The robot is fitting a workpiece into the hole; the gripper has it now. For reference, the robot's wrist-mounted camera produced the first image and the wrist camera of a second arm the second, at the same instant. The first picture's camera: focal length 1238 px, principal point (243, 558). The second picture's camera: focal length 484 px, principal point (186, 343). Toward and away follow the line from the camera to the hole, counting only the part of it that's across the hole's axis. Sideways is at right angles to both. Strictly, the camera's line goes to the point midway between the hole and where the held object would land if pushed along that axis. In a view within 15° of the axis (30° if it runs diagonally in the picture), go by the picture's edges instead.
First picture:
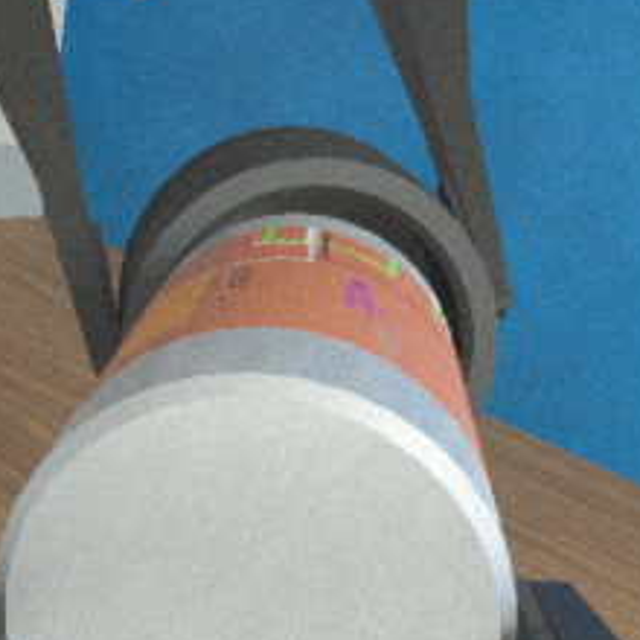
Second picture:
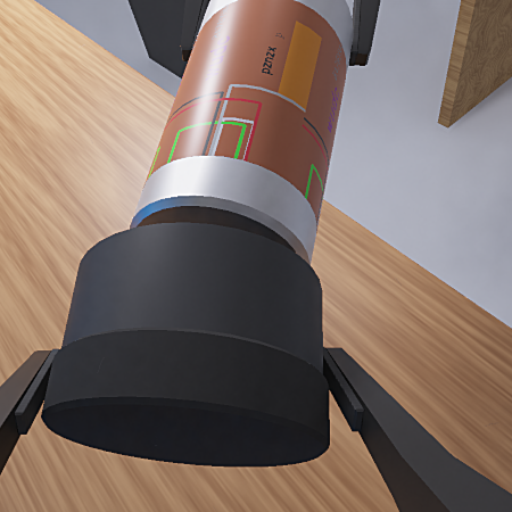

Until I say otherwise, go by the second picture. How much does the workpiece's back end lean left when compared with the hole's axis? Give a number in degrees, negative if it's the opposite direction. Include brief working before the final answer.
Leading end at (215, 262)
50 mm back along its center line: (246, 147)
If it were straight, that would be at (225, 147)
The difference has a component of 20.8 px right
At about 2.71 px/mm, that's 20.8 / 2.71 = 7.7 mm
Its back end leans asin(7.7 / 50) = 9° that way, so its leading end points left
Answer: -9
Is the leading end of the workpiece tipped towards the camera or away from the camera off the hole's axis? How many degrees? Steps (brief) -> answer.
Leading end at (215, 262)
50 mm back along its center line: (246, 147)
If it were straight, that would be at (225, 147)
The difference has a component of 2.4 px towards the camera
At about 2.07 px/mm, that's 2.4 / 2.07 = 1.2 mm
Its back end leans asin(1.2 / 50) = 1° that way, so its leading end points away from the camera
Answer: away, 1°
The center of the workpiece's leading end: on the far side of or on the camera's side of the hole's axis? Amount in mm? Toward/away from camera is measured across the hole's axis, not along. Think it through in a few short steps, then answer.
The second picture: leading end at (215, 262), hole at (198, 296)
The first picture: leading end at (294, 372), hole at (311, 355)
Let g be the gap along the axis, d the offset away from the second picture's camera, and s the offset to the right in the second picture
s ≈ 4.7 mm
In the second picture it looks 11.8 mm out along the axis: 0.88 g - 0.47 d + 0.01 s = 11.8
In the first picture it looks 1.6 mm out along the axis: 0.29 g + 0.91 d - 0.29 s = 1.6
Solving: g = 12.9 mm, d = -0.9 mm
Answer: camera's side, 0.9 mm
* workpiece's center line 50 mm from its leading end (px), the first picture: (279, 459)
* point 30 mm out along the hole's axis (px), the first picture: (330, 399)
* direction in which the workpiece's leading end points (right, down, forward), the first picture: [0.09, -0.41, 0.91]
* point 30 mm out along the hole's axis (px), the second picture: (205, 220)
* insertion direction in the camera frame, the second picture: [-0.10, 0.92, -0.38]
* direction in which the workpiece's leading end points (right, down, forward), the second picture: [-0.25, 0.90, -0.35]
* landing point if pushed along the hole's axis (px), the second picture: (212, 296)
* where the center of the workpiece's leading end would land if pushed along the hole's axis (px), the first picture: (288, 354)
